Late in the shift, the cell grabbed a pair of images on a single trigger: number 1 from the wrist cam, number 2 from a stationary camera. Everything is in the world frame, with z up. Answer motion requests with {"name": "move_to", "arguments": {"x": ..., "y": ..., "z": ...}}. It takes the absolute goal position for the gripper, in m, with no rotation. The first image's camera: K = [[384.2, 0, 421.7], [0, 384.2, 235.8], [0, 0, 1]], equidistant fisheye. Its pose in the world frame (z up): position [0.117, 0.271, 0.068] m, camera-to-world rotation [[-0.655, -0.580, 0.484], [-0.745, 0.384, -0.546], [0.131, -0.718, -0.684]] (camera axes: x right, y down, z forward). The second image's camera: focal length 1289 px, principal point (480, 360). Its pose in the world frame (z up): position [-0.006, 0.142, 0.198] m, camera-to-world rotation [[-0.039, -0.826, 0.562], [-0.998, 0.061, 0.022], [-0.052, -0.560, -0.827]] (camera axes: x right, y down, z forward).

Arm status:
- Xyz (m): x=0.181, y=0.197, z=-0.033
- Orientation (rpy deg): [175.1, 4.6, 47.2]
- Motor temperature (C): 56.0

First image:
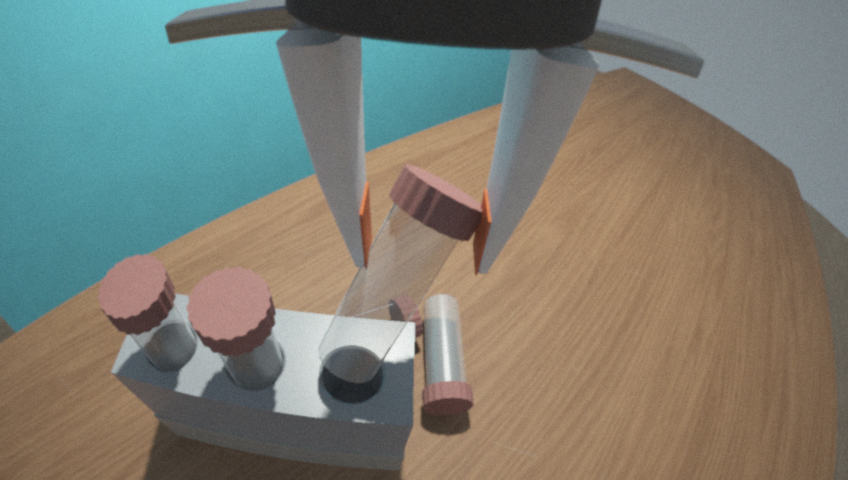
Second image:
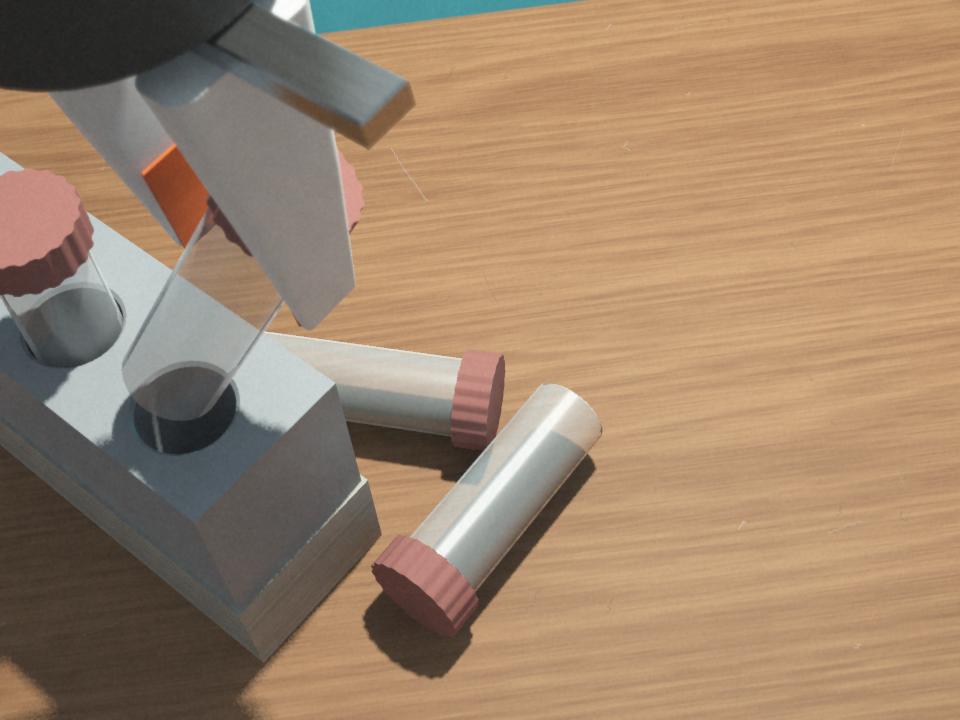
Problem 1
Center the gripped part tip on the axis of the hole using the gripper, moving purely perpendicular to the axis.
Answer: {"name": "move_to", "arguments": {"x": 0.179, "y": 0.196, "z": -0.033}}
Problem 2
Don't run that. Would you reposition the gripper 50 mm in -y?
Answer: {"name": "move_to", "arguments": {"x": 0.181, "y": 0.147, "z": -0.033}}
